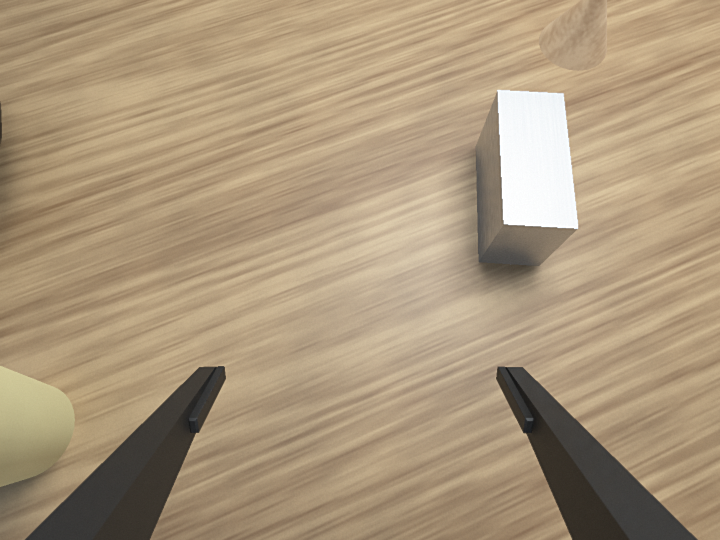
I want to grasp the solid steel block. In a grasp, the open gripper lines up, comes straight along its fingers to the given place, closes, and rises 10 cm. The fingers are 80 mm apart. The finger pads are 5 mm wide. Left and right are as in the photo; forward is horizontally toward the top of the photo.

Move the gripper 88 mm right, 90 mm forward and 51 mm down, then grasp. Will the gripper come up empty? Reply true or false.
true

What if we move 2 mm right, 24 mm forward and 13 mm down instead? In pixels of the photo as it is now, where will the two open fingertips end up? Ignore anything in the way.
(250, 306) and (483, 306)

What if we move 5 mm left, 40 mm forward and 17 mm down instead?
(238, 267) and (458, 267)

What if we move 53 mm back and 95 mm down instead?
(272, 519) and (449, 519)

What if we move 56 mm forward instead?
(242, 205) and (478, 205)

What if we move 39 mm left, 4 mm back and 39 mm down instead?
(150, 397) and (364, 397)

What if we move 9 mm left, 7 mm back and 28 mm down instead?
(220, 404) and (450, 404)

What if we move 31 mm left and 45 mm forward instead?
(146, 235) and (388, 235)
